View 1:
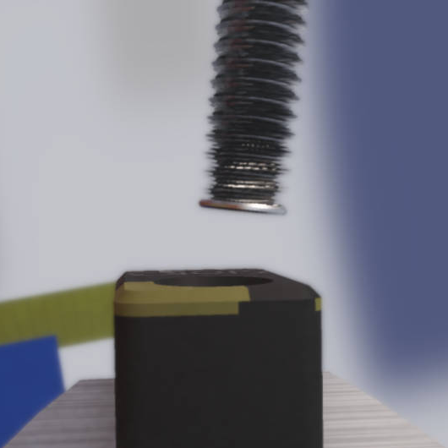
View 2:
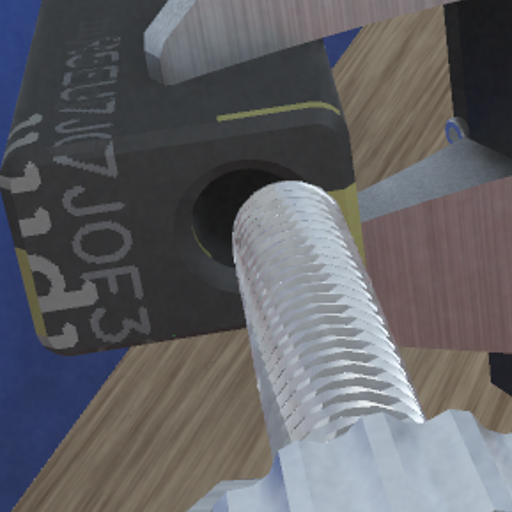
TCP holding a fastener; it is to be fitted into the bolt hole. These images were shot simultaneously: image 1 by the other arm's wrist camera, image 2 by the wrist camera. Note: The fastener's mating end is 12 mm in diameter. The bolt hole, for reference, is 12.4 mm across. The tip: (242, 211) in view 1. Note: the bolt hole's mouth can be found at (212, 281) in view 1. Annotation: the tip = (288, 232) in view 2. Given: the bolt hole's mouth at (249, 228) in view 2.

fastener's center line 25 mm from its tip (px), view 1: (262, 14)
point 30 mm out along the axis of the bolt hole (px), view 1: (209, 56)
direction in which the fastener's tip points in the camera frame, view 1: [-0.10, 0.99, 0.07]
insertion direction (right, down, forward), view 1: [0.02, 1.00, 0.03]
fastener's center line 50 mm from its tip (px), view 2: (360, 474)
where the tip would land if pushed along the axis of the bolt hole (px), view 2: (281, 194)
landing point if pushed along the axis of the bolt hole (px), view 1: (243, 283)

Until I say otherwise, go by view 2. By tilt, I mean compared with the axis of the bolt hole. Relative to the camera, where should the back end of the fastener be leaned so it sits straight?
Away from the camera

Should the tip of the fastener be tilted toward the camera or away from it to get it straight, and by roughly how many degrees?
Toward the camera, 6°

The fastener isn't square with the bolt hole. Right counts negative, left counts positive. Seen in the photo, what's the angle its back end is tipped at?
-2°

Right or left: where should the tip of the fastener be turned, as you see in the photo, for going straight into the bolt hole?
right

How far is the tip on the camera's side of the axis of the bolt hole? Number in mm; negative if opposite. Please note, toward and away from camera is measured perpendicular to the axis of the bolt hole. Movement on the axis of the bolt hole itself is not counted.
+3.5

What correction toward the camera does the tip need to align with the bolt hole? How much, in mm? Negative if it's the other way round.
-3.5

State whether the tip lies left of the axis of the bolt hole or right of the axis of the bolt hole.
right

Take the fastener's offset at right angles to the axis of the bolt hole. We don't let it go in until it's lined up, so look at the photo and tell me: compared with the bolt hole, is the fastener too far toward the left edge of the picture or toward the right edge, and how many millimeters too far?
Toward the right edge, 4.0 mm

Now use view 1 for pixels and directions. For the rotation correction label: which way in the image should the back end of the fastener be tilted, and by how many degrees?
Left, 7°
